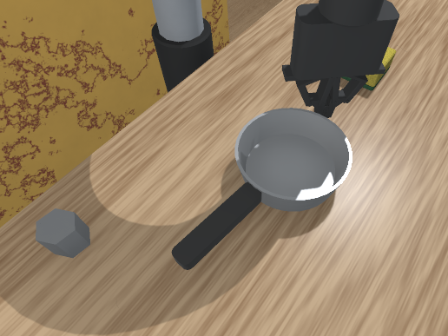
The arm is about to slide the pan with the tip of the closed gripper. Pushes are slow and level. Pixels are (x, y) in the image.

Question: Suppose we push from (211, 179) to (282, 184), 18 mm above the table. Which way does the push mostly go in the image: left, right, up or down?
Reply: right

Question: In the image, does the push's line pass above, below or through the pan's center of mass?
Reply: Below it

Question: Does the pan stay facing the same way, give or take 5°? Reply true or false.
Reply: false
